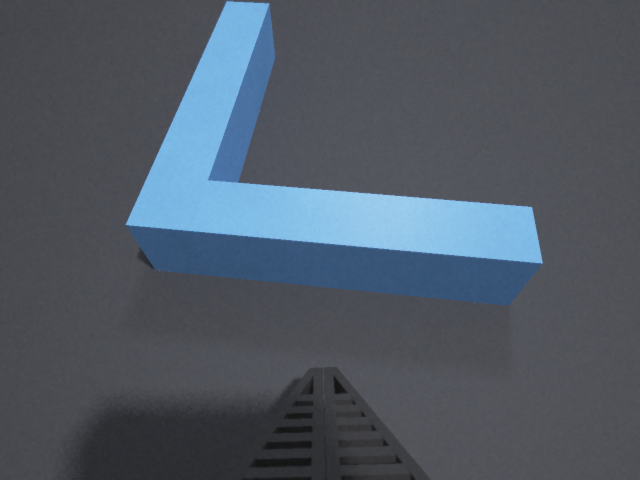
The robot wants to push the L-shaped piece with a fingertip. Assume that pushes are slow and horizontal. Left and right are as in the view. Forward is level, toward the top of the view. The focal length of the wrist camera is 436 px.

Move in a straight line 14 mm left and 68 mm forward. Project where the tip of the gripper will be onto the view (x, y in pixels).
(287, 210)

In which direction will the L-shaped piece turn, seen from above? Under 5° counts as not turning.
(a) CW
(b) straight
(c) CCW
b

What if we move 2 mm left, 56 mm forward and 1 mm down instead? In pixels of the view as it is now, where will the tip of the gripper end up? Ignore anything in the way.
(318, 237)
